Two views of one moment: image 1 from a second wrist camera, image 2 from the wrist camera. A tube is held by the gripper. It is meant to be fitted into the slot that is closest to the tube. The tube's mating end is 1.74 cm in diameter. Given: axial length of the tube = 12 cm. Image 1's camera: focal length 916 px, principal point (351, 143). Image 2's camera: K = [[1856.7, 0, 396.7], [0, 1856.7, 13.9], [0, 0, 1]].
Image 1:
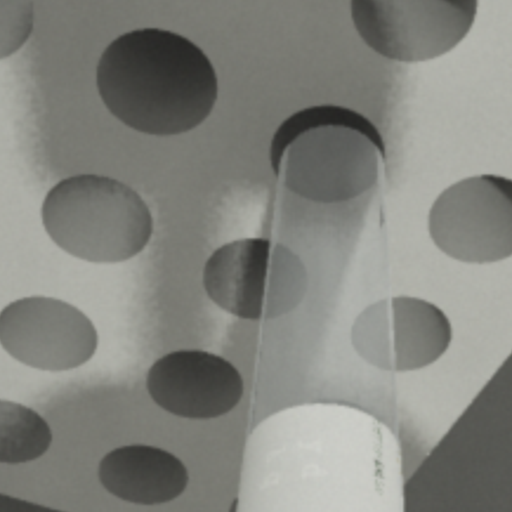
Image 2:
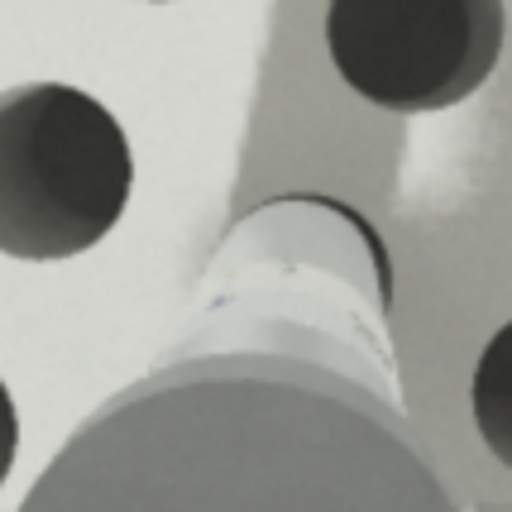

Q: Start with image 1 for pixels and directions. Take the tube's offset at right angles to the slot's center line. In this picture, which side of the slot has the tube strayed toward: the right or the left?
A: It has strayed toward the right.
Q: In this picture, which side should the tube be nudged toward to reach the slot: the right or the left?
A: It should be nudged toward the left.
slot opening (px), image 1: (327, 155)
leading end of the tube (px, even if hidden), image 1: (332, 167)
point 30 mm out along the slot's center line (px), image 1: (322, 269)
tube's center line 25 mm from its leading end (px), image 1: (329, 262)
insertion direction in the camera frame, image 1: [0.00, -0.52, 0.85]
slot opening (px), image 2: (303, 283)
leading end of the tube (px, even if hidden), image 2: (294, 282)
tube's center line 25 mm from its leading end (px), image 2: (288, 314)
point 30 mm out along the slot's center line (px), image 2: (297, 323)
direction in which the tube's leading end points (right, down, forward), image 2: [-0.03, 0.02, 1.00]
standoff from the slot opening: 2.9 mm
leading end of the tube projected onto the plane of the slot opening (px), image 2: (294, 278)
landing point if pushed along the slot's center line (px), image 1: (332, 158)
